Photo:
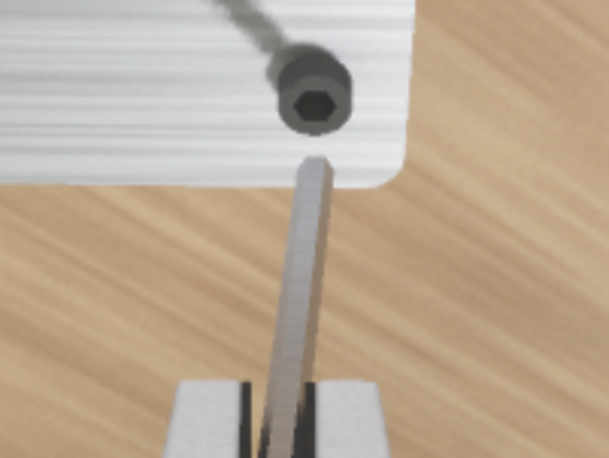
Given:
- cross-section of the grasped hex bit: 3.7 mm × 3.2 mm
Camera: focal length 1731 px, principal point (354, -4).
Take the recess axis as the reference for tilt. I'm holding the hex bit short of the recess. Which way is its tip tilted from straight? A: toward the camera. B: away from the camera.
B

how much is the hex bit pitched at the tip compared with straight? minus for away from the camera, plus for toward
-5°

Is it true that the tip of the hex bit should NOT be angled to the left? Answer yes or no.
no

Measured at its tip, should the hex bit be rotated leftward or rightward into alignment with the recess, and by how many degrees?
Leftward, 4°

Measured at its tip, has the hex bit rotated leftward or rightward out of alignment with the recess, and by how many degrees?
Rightward, 4°
